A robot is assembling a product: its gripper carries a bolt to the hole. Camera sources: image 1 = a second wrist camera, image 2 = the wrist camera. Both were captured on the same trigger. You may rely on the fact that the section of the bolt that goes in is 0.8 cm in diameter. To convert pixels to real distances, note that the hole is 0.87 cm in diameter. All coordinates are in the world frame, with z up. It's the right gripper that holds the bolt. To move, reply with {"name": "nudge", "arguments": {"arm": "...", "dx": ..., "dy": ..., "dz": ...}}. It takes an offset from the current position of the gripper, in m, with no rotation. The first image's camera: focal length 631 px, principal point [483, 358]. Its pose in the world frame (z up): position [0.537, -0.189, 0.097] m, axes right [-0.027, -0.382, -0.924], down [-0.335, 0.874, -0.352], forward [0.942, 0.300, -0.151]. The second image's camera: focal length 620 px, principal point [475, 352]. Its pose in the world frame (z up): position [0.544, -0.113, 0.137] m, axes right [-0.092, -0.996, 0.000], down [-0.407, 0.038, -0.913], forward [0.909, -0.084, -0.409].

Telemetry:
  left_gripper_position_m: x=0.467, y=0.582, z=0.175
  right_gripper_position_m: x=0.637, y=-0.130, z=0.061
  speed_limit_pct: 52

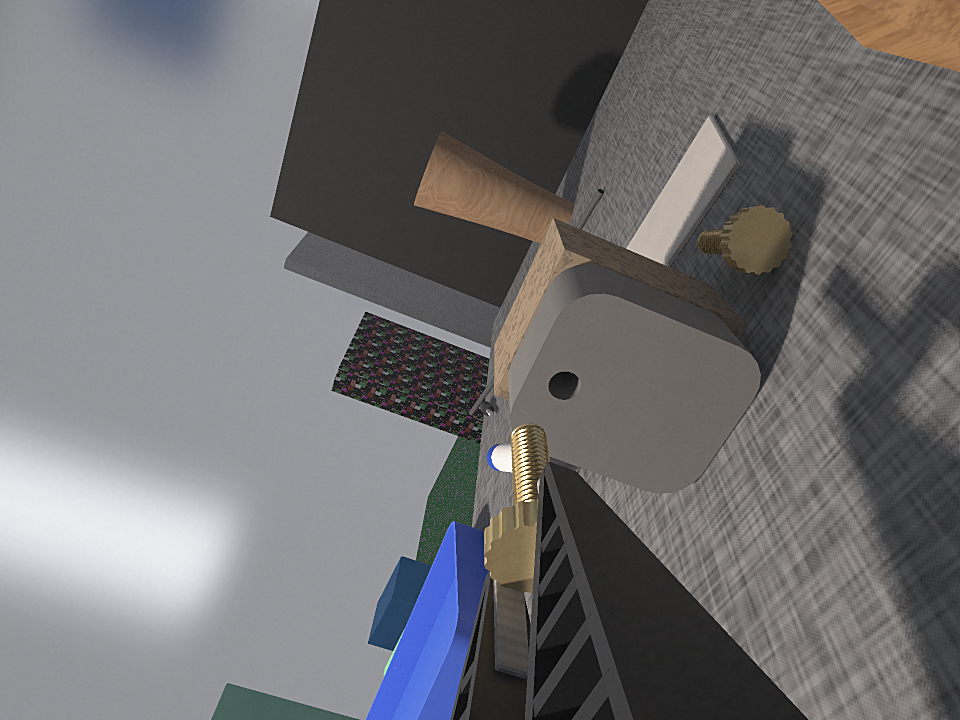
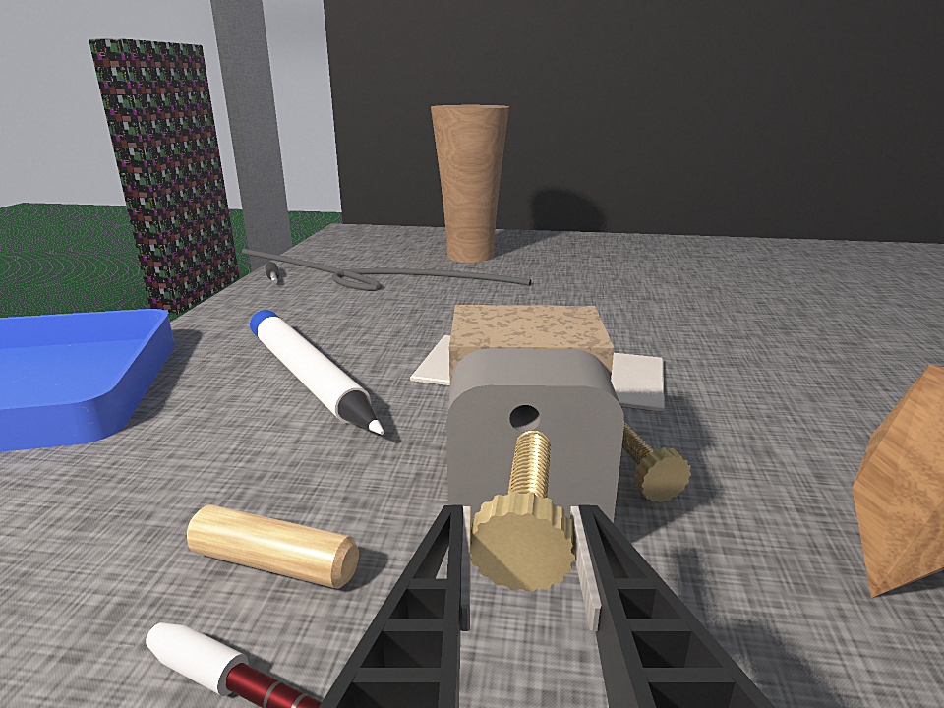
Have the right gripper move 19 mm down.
{"name": "nudge", "arguments": {"arm": "right", "dx": 0.000, "dy": 0.000, "dz": -0.019}}

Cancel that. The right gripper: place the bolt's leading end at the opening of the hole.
{"name": "nudge", "arguments": {"arm": "right", "dx": 0.032, "dy": -0.004, "dz": -0.012}}
